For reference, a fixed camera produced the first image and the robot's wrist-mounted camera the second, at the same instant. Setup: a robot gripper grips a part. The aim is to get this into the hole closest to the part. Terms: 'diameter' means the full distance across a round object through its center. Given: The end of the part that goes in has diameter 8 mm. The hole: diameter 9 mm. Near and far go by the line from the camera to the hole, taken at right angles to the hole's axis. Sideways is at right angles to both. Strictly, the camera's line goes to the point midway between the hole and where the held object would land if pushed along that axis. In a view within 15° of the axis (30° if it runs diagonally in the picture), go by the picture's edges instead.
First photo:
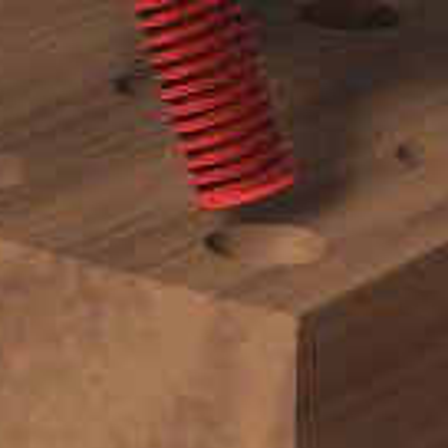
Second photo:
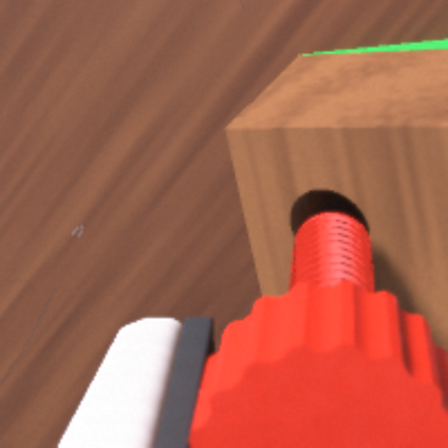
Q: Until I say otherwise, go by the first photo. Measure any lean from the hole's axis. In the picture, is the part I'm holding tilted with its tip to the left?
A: No
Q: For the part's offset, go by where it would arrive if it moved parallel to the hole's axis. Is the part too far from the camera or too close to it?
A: Too far from the camera, by 0.9 mm.
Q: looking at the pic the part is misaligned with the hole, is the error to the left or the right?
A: to the left
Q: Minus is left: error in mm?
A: -1.4 mm
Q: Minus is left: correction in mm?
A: 1.4 mm
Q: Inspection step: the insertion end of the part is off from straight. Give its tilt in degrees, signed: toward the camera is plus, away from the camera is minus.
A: 9°
